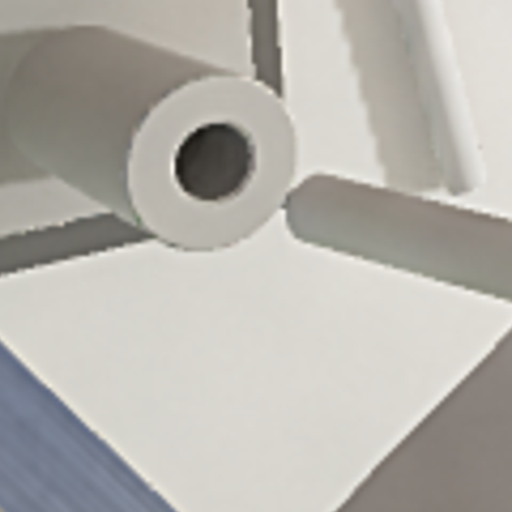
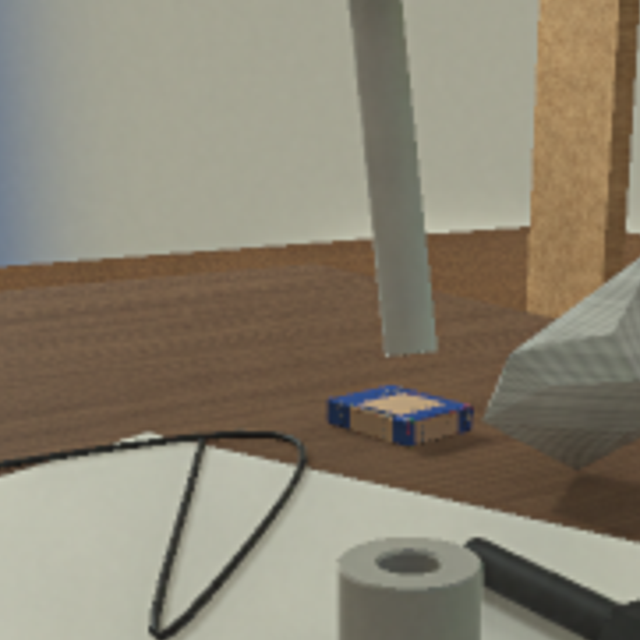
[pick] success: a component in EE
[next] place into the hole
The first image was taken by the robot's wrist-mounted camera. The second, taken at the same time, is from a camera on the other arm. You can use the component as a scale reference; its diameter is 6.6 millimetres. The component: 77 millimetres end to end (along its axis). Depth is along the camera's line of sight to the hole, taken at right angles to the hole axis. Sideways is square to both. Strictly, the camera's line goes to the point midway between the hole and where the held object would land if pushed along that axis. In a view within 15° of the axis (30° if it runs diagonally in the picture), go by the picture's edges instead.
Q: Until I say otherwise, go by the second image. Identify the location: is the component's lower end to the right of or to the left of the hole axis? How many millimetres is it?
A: 0.2 mm left
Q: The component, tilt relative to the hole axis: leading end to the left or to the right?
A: Right
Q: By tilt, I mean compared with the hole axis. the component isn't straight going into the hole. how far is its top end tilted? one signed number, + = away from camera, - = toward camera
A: +13°
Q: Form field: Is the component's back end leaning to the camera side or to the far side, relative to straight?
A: The back end leans 13° to the far side.
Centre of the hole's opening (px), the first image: (214, 162)
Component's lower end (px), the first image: (315, 207)
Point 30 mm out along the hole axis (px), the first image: (324, 215)
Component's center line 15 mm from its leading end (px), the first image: (417, 235)
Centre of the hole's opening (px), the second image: (410, 561)
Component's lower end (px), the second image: (411, 353)
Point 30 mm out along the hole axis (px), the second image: (413, 337)
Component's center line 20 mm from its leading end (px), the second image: (394, 192)
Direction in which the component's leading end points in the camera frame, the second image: [0.10, 0.99, 0.08]
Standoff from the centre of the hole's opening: 28.0 mm
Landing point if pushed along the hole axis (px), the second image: (408, 562)
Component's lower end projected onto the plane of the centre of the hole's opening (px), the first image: (213, 159)
